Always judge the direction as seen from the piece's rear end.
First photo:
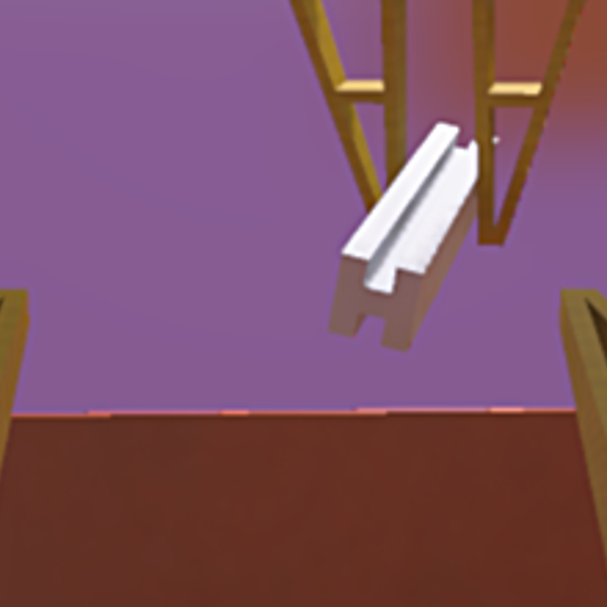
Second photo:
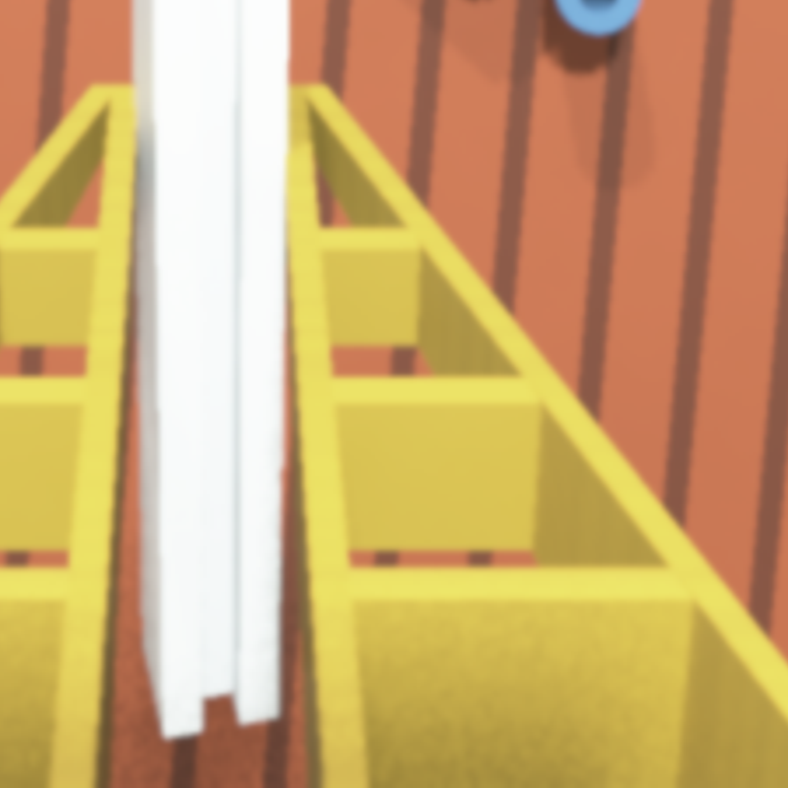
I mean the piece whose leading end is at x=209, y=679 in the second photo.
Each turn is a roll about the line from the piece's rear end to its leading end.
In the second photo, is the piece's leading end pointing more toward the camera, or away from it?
away
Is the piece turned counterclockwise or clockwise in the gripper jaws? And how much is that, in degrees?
12.0 deg counterclockwise
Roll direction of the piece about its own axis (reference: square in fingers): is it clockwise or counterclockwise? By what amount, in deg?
12.0 deg counterclockwise
